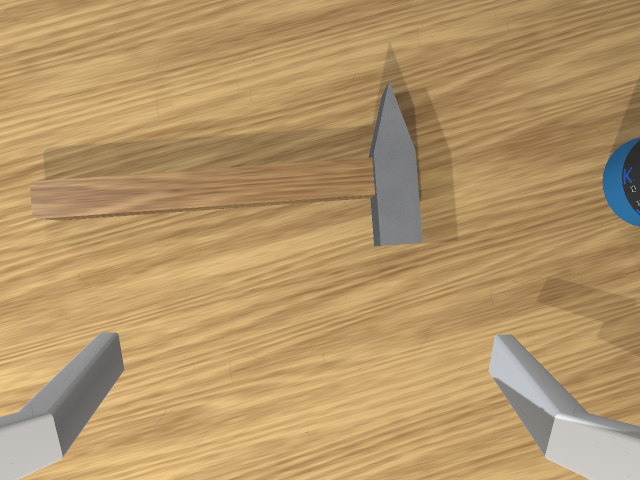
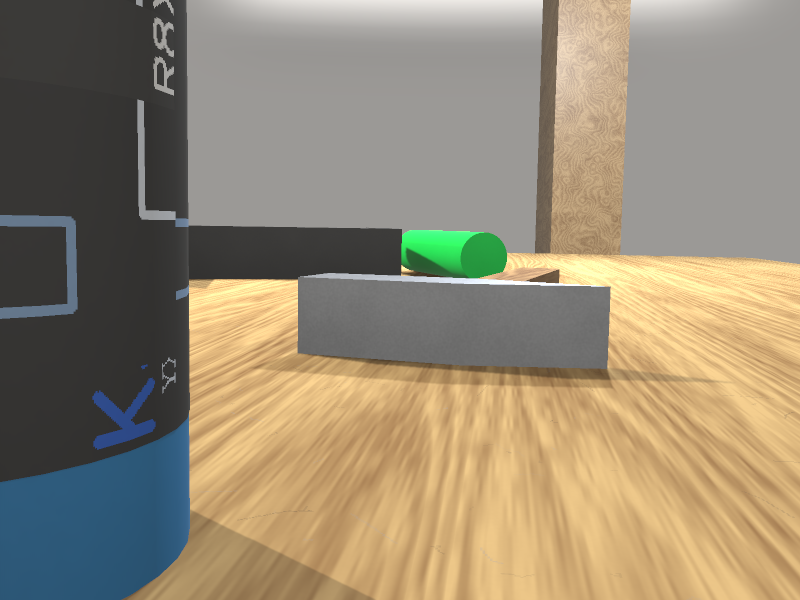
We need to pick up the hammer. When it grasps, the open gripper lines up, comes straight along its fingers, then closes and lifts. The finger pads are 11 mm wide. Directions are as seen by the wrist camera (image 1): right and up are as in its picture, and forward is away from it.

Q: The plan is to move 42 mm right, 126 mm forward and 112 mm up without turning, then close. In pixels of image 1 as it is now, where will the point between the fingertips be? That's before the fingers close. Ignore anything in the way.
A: (392, 84)

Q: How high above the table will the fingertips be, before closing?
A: 16 mm

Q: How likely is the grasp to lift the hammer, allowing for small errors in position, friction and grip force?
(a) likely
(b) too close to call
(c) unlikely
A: b

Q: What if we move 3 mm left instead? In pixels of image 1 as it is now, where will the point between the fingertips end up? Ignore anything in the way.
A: (295, 353)

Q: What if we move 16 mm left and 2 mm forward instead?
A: (244, 352)

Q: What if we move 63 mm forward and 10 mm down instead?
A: (313, 333)
